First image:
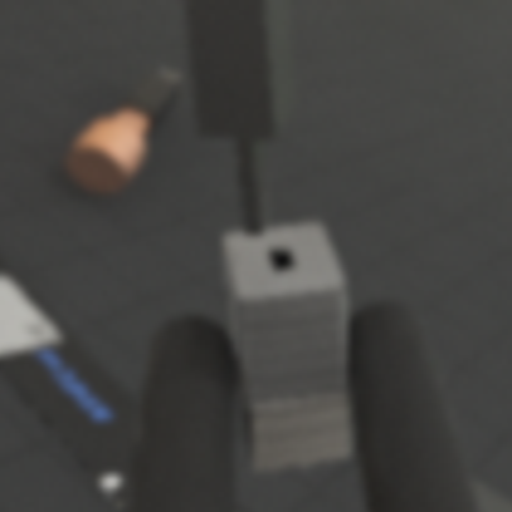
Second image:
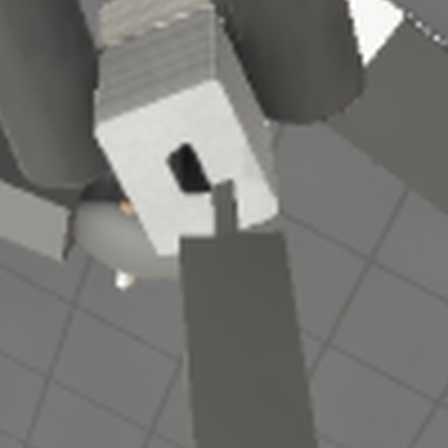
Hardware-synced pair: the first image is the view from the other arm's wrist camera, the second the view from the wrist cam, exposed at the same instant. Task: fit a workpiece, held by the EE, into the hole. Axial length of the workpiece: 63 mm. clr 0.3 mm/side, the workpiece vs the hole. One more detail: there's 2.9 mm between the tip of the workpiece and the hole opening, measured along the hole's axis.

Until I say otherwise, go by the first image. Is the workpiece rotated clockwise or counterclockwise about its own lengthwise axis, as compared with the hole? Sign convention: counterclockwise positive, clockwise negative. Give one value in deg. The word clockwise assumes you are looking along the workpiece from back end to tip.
-21

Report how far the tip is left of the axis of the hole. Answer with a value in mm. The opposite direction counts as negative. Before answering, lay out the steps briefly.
Tip at [258, 228], hole at [282, 259]
Gap along the axis ≈ 2.9 mm
Pushed straight in, it lands at [259, 251]
Its miss has a component of 22.1 px left
Scale that way ≈ 9.22 px/mm
Offset = 22.1 / 9.22 = 2.4 mm
Answer: 2.4

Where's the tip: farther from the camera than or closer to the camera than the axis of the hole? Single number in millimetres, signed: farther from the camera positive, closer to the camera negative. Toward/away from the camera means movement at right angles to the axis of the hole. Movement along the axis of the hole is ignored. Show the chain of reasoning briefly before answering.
The first image: tip at [258, 228], hole at [282, 259]
The second image: tip at [222, 201], hole at [188, 171]
Let g be the gap along the axis, d the offset away from the first image's camera, and s the offset to the right in the first image
s ≈ -2.4 mm
In the first image it looks 3.5 mm out along the axis: 0.86 g + 0.52 d + 0.01 s = 3.5
In the second image it looks 2.5 mm out along the axis: 0.49 g + 0.84 d + 0.23 s = 2.5
Solving: g = 2.9 mm, d = 1.9 mm
Answer: 1.9
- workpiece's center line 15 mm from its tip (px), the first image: [246, 98]
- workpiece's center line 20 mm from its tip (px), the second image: [239, 343]
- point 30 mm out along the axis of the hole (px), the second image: [193, 381]
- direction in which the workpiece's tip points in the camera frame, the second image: [-0.10, -0.66, 0.74]
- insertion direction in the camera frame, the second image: [-0.07, -0.64, 0.76]
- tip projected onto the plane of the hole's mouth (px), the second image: [222, 183]
